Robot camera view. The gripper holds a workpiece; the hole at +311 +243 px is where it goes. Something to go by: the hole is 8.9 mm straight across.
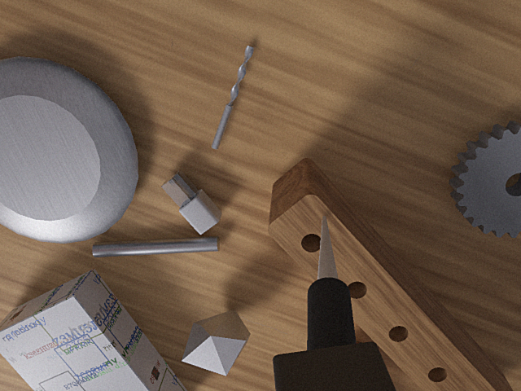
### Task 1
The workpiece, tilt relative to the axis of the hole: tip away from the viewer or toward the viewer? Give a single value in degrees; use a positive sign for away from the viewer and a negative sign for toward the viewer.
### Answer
-5

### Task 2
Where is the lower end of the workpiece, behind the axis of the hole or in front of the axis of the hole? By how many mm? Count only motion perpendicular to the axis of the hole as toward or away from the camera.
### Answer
in front, 11 mm

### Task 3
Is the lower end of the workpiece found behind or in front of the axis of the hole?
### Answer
in front

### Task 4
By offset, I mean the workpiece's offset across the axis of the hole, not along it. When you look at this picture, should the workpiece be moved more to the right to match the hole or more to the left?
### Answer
left

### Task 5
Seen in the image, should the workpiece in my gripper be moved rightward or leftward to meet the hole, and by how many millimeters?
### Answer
Leftward, 6 mm
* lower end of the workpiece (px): (324,217)
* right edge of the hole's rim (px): (322,241)
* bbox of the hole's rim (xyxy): [301, 233, 322, 252]
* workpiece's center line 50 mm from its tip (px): (328,295)
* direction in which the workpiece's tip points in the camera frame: [0.10, -0.45, 0.89]

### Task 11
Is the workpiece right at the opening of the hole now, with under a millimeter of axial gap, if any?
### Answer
yes
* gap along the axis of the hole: 0 mm
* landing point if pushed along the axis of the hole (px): (324,217)
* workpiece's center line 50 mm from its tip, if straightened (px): (335,284)
